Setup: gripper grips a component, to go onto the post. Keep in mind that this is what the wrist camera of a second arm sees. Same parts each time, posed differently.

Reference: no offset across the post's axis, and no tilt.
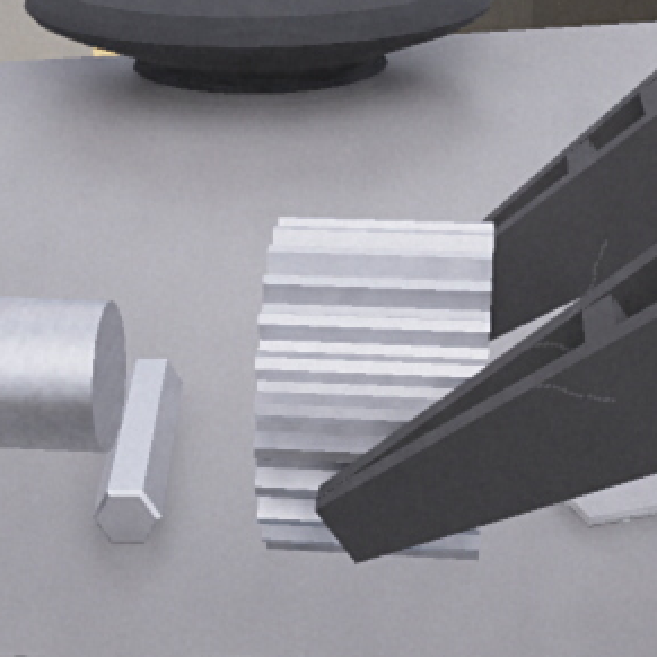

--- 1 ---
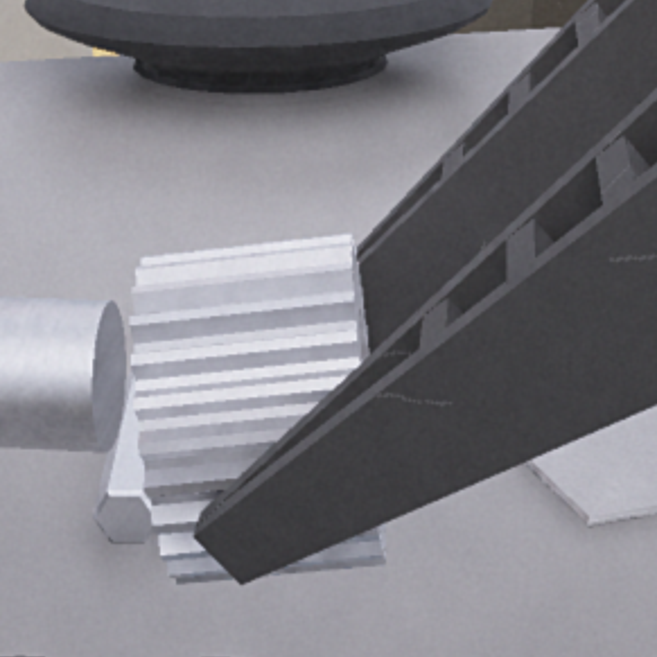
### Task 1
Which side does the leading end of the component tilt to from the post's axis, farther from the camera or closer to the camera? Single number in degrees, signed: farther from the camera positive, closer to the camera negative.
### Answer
-2
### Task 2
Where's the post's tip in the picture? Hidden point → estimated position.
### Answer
(109, 376)
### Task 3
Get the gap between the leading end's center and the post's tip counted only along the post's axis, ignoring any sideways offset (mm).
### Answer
5 mm

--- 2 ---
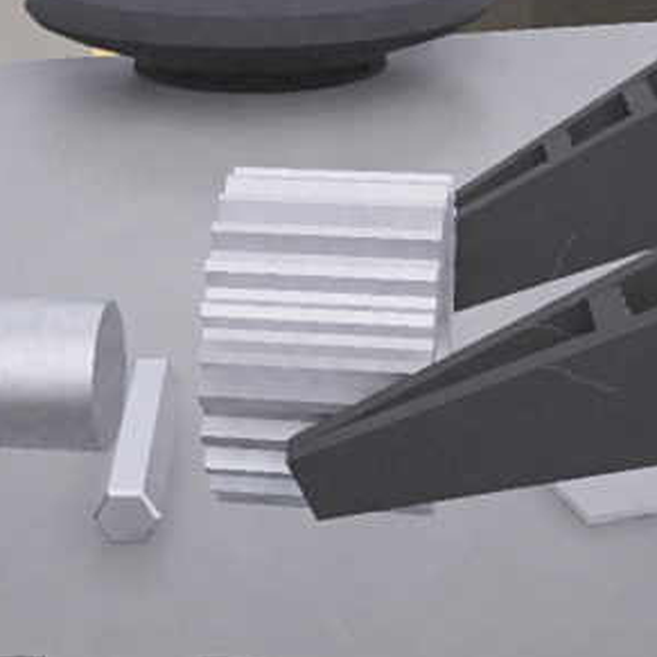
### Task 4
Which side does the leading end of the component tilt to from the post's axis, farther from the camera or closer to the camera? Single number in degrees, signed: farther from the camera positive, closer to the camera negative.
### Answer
2
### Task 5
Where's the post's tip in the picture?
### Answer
(109, 376)
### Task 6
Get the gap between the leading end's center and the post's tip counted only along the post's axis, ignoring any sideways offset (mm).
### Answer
11 mm

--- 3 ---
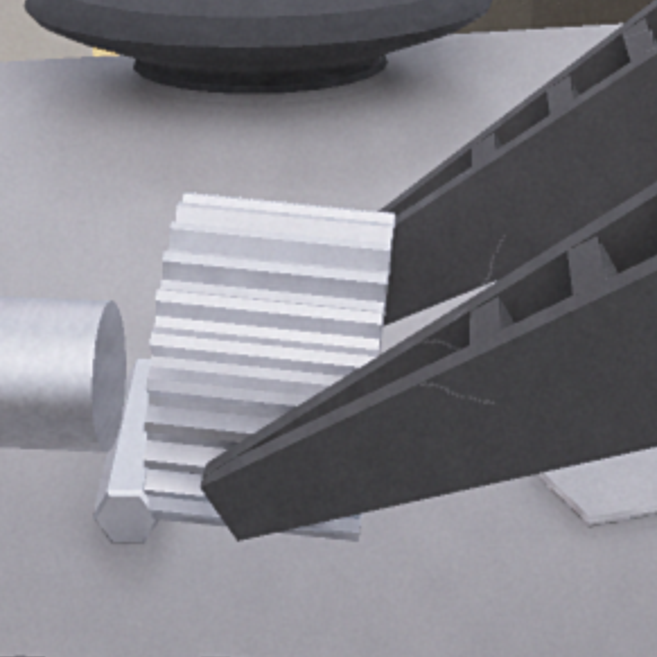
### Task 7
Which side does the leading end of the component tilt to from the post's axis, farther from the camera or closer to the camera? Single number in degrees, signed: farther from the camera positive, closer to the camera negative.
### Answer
-3
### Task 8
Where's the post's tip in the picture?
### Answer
(109, 376)
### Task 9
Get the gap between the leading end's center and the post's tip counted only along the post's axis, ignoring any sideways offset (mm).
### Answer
5 mm

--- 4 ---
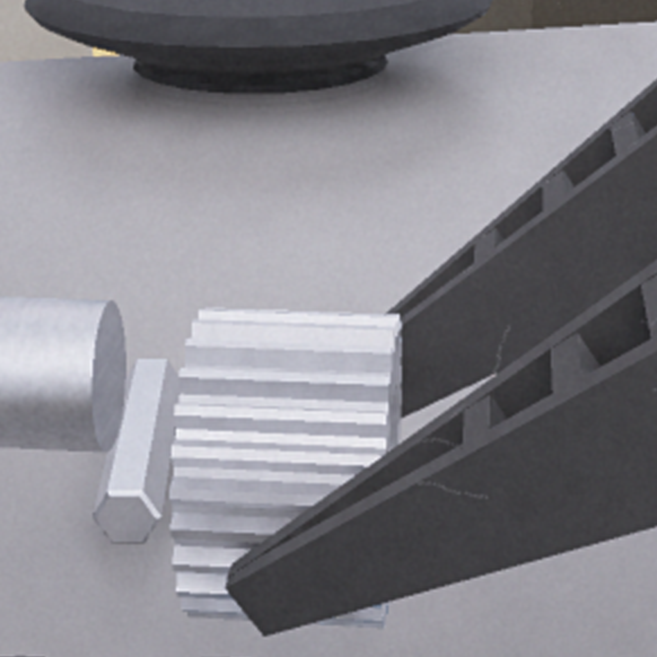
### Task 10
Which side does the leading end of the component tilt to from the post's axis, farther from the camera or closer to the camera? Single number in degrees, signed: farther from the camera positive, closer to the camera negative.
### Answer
0
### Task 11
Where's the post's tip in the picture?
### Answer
(109, 376)
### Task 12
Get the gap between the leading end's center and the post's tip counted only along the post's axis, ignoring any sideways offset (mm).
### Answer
6 mm

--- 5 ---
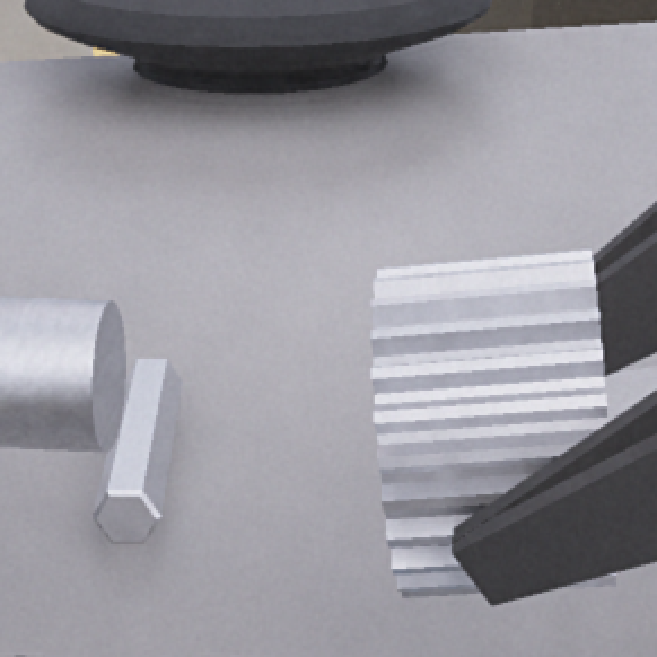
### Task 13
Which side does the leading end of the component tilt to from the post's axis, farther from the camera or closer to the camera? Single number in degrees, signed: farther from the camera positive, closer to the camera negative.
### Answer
3
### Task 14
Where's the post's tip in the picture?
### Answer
(109, 376)
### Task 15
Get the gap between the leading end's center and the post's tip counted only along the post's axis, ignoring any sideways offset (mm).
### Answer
24 mm
